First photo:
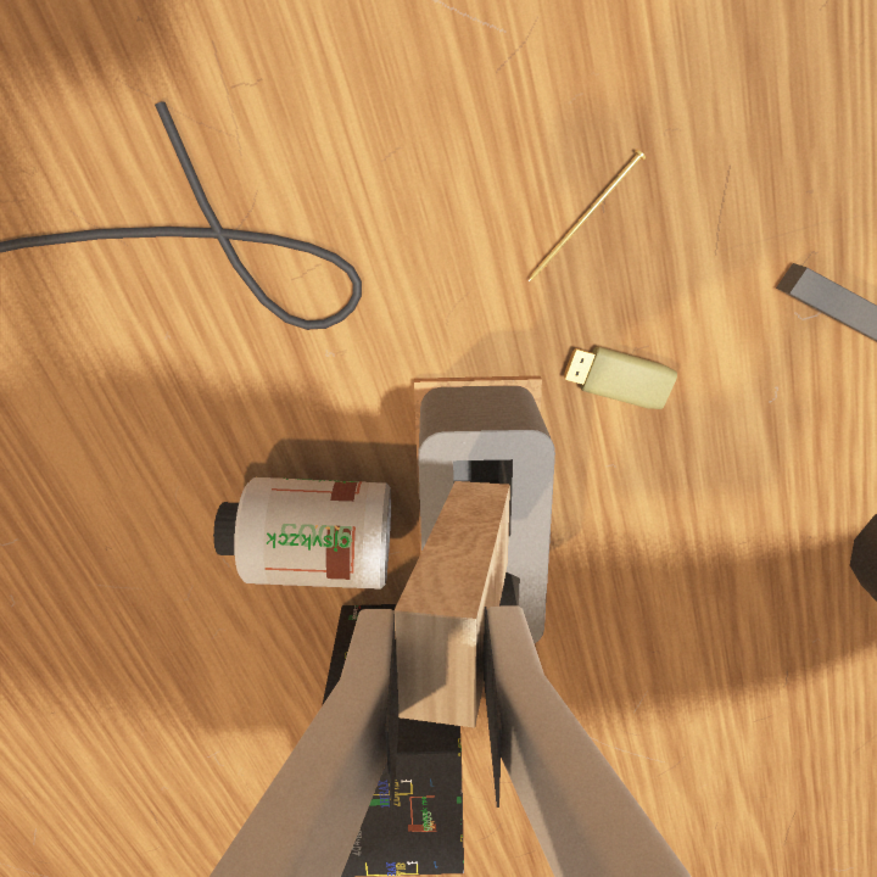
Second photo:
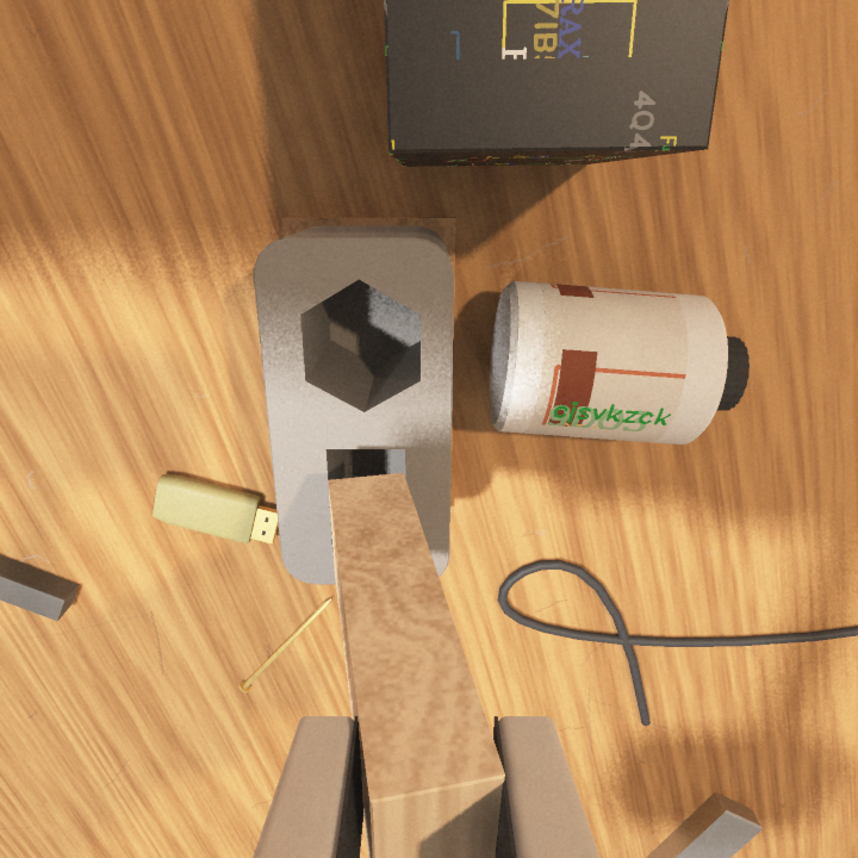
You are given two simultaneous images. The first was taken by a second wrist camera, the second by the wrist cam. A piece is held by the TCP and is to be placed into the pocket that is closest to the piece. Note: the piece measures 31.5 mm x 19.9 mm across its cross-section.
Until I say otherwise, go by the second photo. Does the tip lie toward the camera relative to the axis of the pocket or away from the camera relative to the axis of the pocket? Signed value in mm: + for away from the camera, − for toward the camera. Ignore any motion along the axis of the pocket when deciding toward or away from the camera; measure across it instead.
-1.3

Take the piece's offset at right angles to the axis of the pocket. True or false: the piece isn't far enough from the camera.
True

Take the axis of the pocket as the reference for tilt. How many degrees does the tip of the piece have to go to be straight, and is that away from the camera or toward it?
4°, away from the camera

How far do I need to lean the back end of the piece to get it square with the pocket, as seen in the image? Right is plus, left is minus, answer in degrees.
-13°

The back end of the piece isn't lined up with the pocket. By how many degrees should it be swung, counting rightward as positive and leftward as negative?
-13°

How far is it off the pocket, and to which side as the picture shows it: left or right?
1.2 mm to the right

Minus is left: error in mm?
1.2 mm
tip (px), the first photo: x=481, y=522
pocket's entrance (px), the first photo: x=482, y=499
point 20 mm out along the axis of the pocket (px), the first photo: x=486, y=526
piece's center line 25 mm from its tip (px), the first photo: x=472, y=553
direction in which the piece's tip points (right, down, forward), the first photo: [0.20, -0.31, 0.93]
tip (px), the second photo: x=367, y=524
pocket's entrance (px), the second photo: x=367, y=502
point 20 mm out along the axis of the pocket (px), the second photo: x=361, y=537
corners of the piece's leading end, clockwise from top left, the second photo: x=327, y=479, x=403, y=472, x=404, y=565, x=334, y=574
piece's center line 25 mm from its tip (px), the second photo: x=380, y=585
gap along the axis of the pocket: 15.0 mm
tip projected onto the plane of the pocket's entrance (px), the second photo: x=372, y=499
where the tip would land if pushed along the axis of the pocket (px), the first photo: x=479, y=502

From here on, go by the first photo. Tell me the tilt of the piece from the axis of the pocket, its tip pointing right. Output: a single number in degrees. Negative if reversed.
11

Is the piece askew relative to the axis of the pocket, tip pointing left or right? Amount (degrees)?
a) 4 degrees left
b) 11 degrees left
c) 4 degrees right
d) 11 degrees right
d
